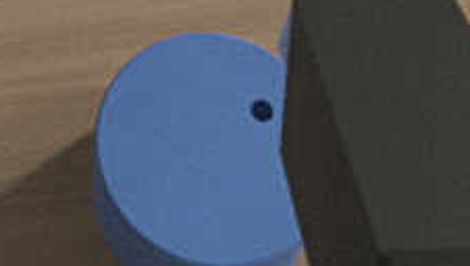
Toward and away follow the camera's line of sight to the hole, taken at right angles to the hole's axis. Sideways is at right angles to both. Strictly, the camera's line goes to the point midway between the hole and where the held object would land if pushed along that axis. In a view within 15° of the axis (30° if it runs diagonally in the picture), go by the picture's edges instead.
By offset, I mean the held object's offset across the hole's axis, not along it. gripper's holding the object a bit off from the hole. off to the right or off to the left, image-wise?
to the right
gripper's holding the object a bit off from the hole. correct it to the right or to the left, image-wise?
to the left
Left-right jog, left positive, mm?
1.7 mm
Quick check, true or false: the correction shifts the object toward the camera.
False
